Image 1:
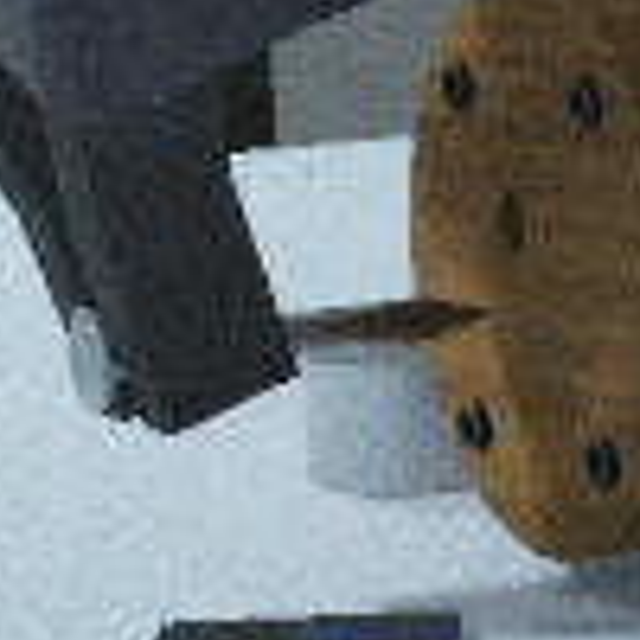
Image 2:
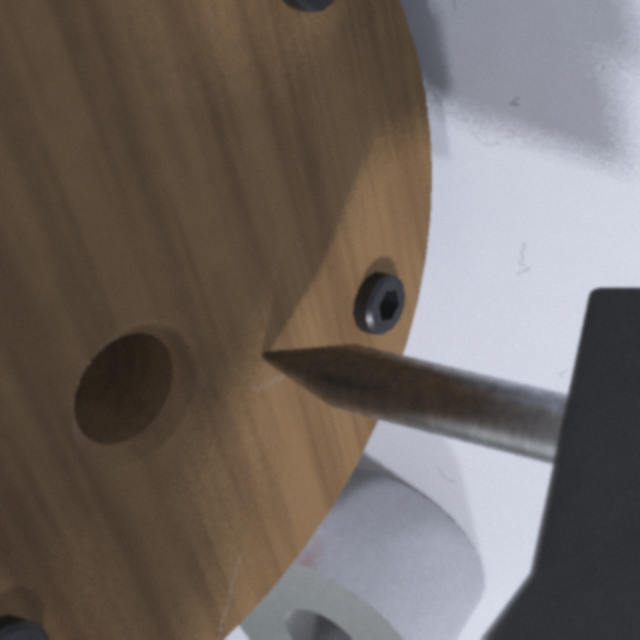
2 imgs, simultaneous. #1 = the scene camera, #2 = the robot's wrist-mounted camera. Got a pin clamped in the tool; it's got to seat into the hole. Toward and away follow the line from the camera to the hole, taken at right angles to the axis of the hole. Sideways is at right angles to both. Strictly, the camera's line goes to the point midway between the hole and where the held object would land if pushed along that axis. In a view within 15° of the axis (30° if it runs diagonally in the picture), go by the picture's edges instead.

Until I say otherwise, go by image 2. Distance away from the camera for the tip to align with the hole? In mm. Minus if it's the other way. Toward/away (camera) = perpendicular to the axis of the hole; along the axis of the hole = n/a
-11
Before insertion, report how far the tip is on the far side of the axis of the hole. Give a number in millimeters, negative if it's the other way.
+11
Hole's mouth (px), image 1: [505, 223]
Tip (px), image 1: [489, 312]
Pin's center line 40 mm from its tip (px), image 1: [159, 351]
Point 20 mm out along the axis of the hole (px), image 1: [342, 241]
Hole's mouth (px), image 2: [139, 392]
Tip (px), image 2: [265, 355]
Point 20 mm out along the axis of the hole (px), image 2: [387, 459]
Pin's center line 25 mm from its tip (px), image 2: [544, 425]
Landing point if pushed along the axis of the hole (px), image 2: [263, 355]
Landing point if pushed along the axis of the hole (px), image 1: [490, 312]
